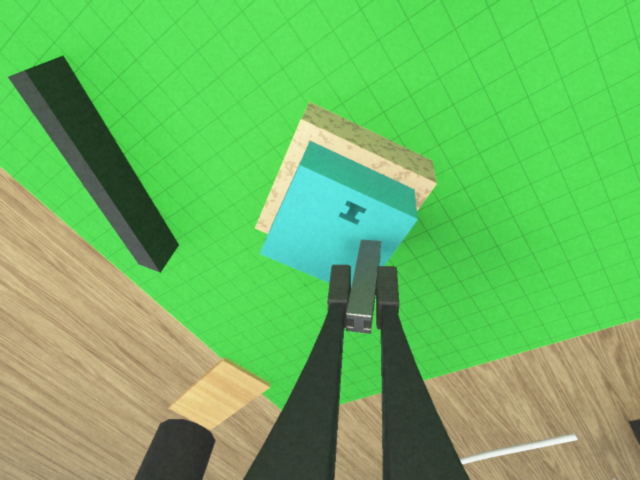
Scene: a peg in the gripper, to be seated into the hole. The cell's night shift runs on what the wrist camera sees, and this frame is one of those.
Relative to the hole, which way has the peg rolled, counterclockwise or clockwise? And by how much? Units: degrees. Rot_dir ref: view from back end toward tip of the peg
26° counterclockwise

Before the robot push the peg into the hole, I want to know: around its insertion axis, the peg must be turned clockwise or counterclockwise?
Clockwise

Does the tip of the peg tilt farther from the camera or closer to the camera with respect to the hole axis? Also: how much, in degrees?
1° farther
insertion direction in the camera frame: [0.13, -0.59, 0.80]
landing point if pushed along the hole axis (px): (370, 245)
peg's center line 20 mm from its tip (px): (366, 277)

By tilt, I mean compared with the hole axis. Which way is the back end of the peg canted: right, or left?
It's canted left.
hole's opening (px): (352, 212)
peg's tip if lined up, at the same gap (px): (352, 215)
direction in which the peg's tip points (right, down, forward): [0.19, -0.56, 0.81]
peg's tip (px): (370, 248)

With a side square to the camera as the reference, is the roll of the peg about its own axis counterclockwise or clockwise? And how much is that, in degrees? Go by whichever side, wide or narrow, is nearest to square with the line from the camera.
6° counterclockwise

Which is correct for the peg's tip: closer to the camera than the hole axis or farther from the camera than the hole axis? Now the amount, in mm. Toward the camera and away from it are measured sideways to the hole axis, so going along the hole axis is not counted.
15.9 mm farther

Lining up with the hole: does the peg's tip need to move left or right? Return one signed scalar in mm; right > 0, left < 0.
-9.2

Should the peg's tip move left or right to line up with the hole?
left
